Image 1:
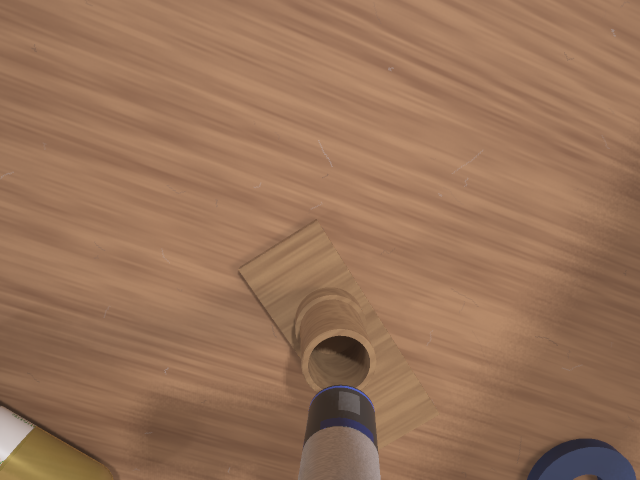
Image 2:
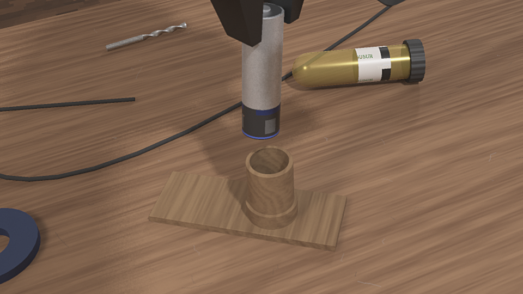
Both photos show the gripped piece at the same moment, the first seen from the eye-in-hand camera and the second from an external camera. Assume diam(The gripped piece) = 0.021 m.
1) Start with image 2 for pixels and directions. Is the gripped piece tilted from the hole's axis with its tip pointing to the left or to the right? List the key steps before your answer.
Tip at (260, 130)
50 mm back along its center line: (262, 47)
If it were straight, that would be at (255, 53)
The difference has a component of 7.4 px to the right
At about 1.97 px/mm, that's 7.4 / 1.97 = 3.8 mm
Its rear end leans asin(3.8 / 50) = 4° that way, so its tip points to the left
Answer: Left
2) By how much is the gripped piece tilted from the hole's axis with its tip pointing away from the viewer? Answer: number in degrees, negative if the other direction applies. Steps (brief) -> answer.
Tip at (260, 130)
50 mm back along its center line: (262, 47)
If it were straight, that would be at (255, 53)
The difference has a component of 6.9 px away from the viewer
At about 1.07 px/mm, that's 6.9 / 1.07 = 6.4 mm
Its rear end leans asin(6.4 / 50) = 7° that way, so its tip points toward the viewer
Answer: -7
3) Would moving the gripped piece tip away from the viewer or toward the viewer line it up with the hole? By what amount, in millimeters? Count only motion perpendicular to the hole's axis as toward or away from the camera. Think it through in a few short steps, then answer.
Image 2: tip at (260, 130), hole at (269, 160)
Image 1: tip at (341, 412), hole at (339, 364)
Let g be the gap along the axis, d the offset away from image 2's camera, and s the offset to the right in image 2
s ≈ -3.7 mm
In image 2 it looks 17.1 mm out along the axis: 0.74 g + 0.67 d = 17.1
In image 1 it looks -2.6 mm across the axis (right is positive): -0.8 d - 0.6 s = -2.6
Solving: g = 17.7 mm, d = 6.0 mm
Answer: Toward, 6.0 mm
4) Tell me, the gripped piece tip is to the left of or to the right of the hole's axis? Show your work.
Tip at (260, 130), hole at (269, 160)
Gap along the axis ≈ 17.7 mm
Pushed straight in, it lands at (262, 154)
Its miss has a component of 6.4 px to the left
Scale that way ≈ 1.76 px/mm
Offset = 6.4 / 1.76 = 3.6 mm
Answer: Left
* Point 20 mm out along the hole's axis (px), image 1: (346, 397)
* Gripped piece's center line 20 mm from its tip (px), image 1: (340, 462)
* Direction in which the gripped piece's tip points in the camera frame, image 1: [0.08, -0.25, 0.97]
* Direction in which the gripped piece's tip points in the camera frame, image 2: [-0.02, 0.84, 0.55]
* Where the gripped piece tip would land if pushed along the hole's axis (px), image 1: (335, 382)
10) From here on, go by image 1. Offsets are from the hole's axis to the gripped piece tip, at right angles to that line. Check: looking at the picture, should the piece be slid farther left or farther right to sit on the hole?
Farther right
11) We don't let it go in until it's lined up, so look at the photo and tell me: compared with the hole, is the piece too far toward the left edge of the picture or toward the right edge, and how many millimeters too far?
Toward the left edge, 2.5 mm
